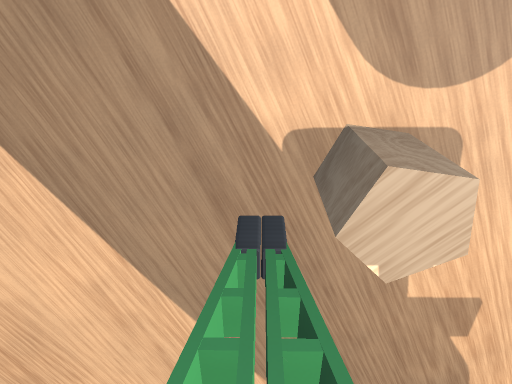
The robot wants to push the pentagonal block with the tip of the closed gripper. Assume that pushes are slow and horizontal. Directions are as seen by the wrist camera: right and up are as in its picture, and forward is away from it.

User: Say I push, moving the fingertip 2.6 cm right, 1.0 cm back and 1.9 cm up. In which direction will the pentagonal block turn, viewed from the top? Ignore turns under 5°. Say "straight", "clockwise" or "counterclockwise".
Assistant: clockwise

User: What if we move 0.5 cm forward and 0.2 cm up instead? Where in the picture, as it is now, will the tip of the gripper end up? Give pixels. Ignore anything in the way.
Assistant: [260, 221]

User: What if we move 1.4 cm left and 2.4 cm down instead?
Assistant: [221, 295]

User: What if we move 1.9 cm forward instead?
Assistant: [260, 223]
